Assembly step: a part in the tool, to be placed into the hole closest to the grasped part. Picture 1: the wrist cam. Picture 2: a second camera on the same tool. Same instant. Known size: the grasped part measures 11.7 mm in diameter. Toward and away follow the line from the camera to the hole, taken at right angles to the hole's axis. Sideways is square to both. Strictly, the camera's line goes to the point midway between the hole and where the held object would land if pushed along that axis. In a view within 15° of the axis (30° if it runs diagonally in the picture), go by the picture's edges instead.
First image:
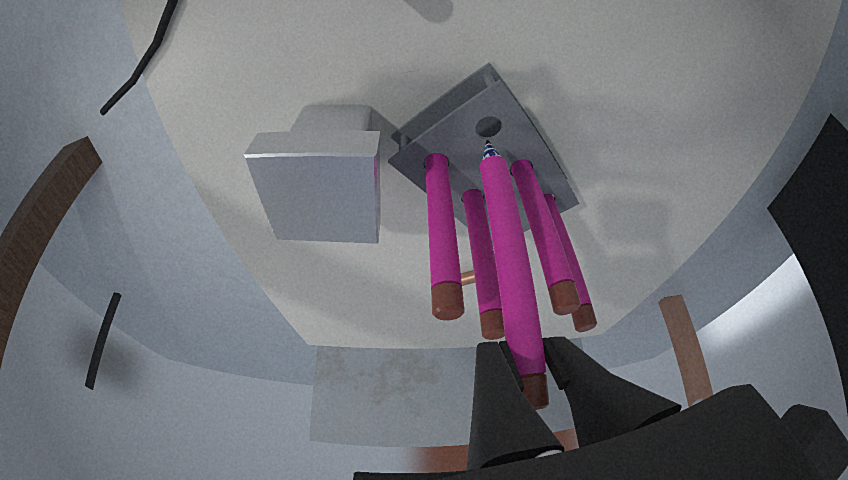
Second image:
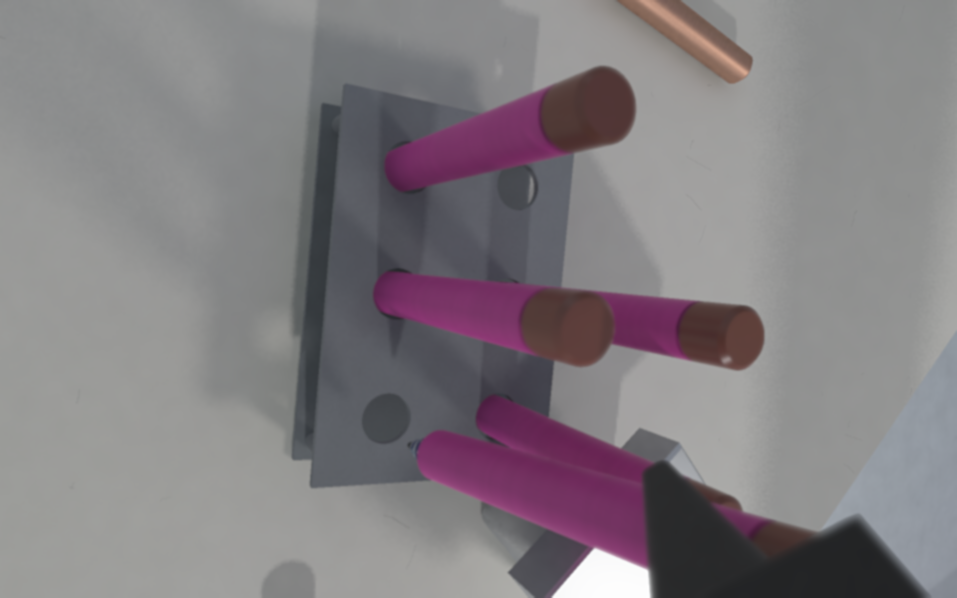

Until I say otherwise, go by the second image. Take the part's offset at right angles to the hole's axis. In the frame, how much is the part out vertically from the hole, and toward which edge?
3.7 mm, toward the bottom edge

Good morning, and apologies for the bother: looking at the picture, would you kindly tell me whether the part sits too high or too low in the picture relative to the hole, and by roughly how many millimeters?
Too low, by 3.7 mm

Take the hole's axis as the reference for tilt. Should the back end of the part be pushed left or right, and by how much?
Left, 6°

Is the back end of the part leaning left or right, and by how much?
Right, 6°

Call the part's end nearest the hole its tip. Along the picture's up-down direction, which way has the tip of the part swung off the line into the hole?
Downward

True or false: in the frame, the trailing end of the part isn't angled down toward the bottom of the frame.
True

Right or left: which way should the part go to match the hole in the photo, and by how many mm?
Left, 1.4 mm

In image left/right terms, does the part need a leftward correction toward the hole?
Yes

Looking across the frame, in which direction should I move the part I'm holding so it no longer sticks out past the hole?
To the left.
